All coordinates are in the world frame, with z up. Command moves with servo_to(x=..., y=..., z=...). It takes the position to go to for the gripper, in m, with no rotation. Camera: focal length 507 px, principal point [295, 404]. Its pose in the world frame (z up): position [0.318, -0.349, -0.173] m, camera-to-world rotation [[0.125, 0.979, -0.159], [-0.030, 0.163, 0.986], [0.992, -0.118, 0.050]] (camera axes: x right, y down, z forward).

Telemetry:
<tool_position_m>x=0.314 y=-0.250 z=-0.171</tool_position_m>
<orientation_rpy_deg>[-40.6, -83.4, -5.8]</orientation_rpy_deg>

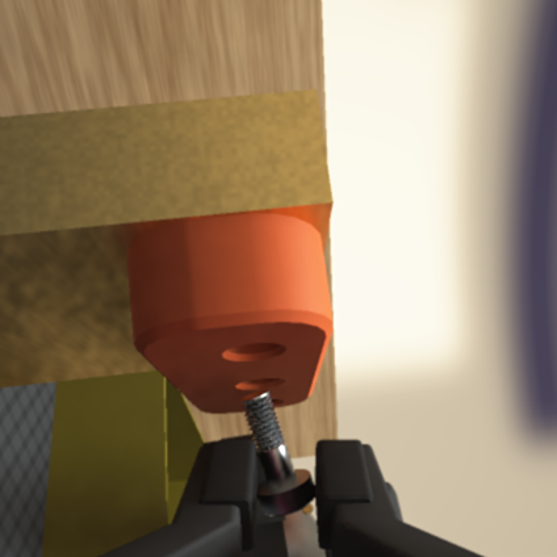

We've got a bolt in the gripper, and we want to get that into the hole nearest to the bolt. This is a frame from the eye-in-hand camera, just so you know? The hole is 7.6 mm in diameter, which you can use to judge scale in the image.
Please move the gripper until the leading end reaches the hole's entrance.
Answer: servo_to(x=0.312, y=-0.250, z=-0.170)

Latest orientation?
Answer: [-40.6, -83.4, -5.8]
